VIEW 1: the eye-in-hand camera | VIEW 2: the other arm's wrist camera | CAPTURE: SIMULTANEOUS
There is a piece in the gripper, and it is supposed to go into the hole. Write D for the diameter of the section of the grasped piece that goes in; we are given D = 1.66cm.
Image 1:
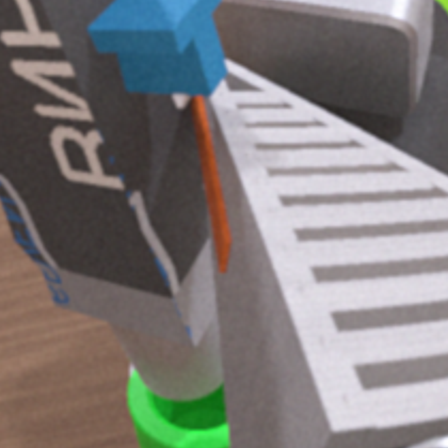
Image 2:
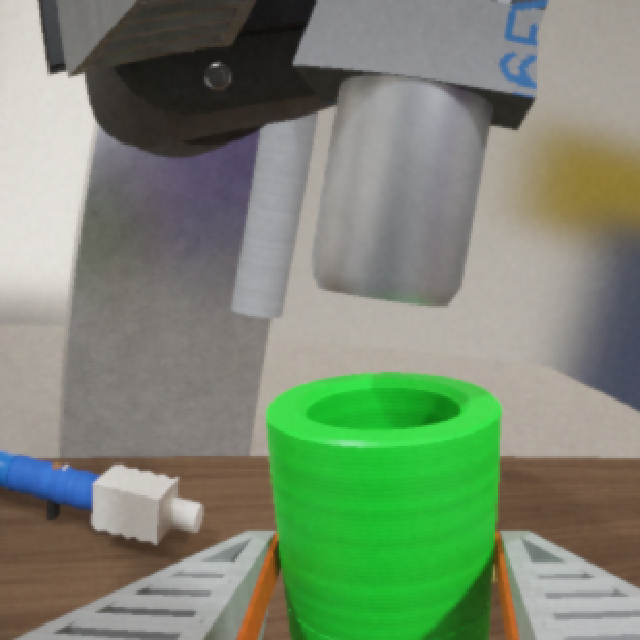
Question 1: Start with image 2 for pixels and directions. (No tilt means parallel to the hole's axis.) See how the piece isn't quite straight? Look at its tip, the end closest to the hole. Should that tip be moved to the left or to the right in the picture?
Right

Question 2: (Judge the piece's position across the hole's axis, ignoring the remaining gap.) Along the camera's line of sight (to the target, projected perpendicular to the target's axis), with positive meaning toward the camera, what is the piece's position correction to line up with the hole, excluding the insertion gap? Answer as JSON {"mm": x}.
{"mm": 2.5}

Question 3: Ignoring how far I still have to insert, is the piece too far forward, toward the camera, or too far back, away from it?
It's too far back.

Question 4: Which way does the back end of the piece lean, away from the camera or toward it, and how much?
Away from the camera, 5 degrees.

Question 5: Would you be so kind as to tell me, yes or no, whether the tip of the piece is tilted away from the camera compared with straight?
No

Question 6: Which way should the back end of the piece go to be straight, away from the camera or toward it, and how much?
Toward the camera, 5 degrees.
